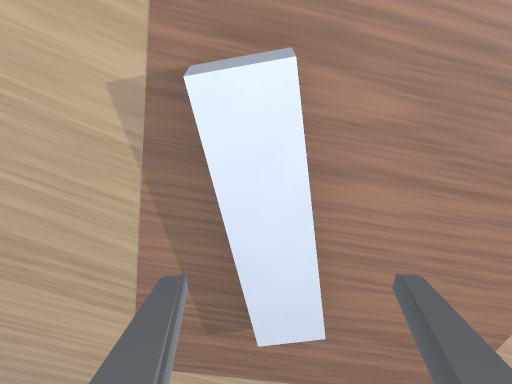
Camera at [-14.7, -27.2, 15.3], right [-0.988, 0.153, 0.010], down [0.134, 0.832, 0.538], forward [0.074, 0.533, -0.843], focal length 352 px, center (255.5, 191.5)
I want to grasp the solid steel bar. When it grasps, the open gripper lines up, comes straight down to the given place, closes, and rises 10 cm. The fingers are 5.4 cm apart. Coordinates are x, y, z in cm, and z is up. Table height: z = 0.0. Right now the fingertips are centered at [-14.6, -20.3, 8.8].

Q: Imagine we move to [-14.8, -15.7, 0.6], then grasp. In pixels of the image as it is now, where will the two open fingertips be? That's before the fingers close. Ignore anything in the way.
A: [236, 224] and [338, 224]

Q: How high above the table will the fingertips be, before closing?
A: 0.6 cm

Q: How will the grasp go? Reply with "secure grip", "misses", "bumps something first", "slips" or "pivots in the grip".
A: bumps something first

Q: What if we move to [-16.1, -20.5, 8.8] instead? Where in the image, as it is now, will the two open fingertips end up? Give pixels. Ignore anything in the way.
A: [242, 268] and [453, 267]

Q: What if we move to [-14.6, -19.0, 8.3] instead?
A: [201, 299] and [385, 298]

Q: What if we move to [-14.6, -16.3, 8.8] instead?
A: [218, 366] and [386, 365]

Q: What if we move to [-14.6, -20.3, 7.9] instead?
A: [191, 255] and [383, 255]

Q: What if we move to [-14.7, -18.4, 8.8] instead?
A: [206, 325] and [392, 324]

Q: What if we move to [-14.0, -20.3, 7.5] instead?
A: [172, 250] and [356, 250]

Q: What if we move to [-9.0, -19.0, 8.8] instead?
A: [10, 333] and [196, 332]
